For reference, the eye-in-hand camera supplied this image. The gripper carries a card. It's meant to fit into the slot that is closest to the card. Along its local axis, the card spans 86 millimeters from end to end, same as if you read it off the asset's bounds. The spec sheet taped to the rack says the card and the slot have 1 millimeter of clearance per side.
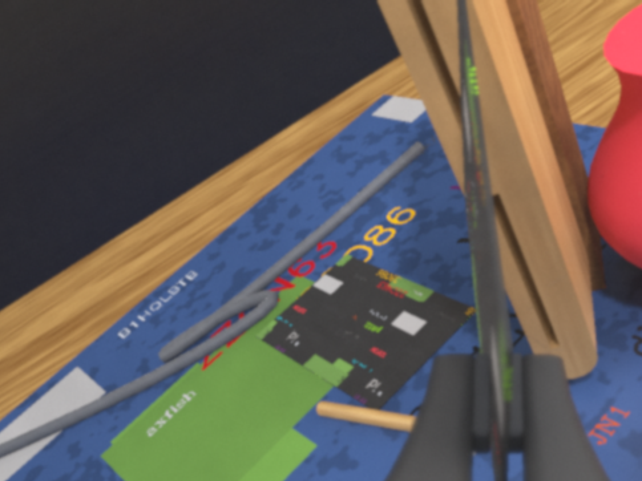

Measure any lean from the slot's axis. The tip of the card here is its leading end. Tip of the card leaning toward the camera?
Yes
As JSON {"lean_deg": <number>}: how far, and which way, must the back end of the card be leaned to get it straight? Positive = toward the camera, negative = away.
{"lean_deg": 6}
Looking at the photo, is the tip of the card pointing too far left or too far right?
It's pointing too far left.
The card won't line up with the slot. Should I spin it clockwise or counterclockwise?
Spin it 19° counterclockwise.
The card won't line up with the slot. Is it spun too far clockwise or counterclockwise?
It's spun 19° too far clockwise.
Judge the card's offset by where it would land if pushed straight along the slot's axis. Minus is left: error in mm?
8 mm
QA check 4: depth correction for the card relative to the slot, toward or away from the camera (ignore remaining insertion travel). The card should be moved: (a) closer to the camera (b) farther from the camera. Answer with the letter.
a
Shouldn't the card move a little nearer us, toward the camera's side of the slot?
Yes
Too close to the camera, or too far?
Too far.
